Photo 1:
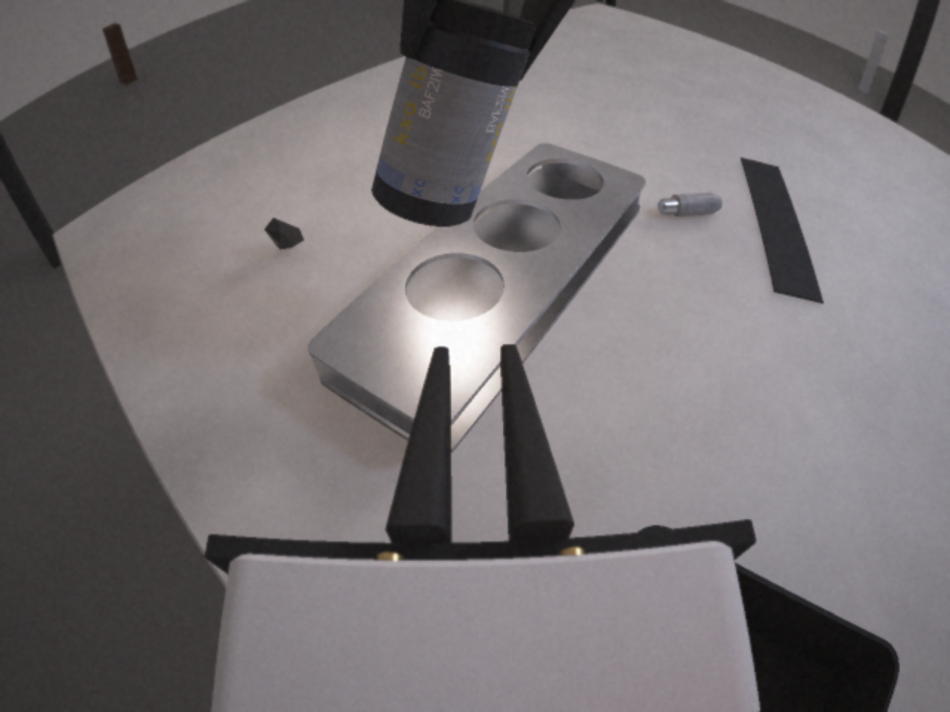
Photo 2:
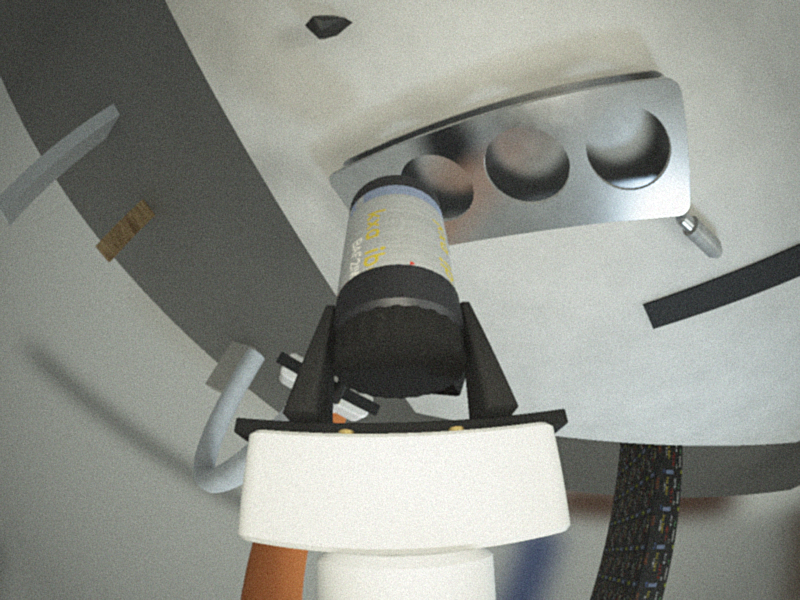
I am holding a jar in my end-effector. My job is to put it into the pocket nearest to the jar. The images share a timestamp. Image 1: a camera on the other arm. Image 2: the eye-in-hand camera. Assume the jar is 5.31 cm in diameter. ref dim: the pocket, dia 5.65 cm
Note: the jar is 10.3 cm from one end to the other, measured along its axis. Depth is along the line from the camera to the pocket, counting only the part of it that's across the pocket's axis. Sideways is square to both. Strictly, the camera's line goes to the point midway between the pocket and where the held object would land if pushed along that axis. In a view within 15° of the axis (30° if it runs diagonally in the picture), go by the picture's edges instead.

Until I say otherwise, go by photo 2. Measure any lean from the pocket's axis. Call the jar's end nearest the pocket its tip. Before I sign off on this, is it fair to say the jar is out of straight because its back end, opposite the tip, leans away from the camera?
No
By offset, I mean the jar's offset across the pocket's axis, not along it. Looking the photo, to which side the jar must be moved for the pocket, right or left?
Right
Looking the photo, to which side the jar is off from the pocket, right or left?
Left
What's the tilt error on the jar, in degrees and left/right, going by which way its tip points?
18.9° left
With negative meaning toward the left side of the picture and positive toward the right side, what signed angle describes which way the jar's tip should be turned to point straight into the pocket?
+18.9°
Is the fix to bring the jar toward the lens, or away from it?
Away from the lens, 7 mm.
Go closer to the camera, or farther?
Farther.
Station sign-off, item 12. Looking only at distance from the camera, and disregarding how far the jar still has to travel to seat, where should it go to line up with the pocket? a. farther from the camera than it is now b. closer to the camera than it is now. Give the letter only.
a
